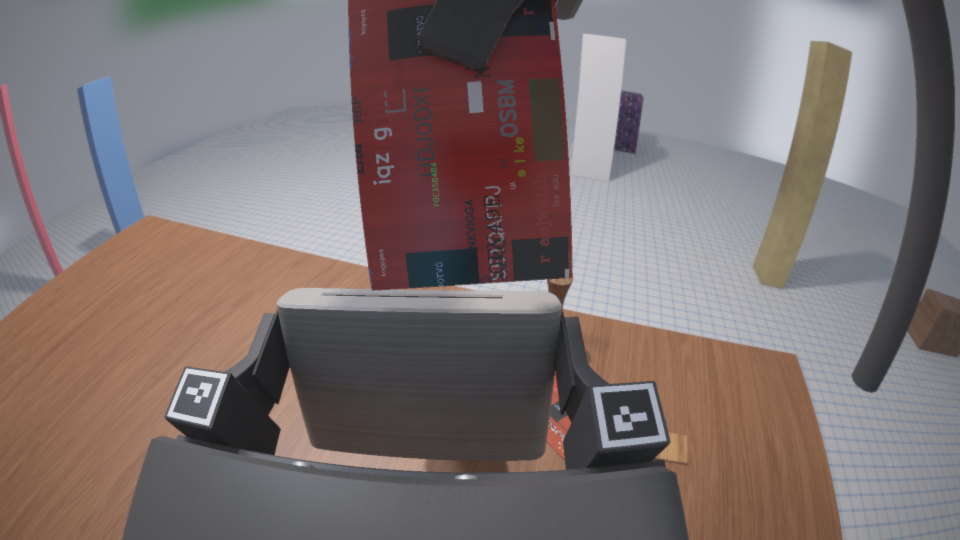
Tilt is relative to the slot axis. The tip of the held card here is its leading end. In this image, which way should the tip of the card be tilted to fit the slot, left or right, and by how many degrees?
Left, 4 degrees
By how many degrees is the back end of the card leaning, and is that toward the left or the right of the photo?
4°, toward the left.
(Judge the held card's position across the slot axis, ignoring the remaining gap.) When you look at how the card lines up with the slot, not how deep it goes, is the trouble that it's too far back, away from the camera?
No
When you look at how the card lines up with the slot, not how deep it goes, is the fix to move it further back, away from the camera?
Yes
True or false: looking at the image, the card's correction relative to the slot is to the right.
False
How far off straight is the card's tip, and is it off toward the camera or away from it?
4°, toward the camera
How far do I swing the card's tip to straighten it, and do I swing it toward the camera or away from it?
4°, away from the camera
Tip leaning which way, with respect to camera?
Toward the camera.
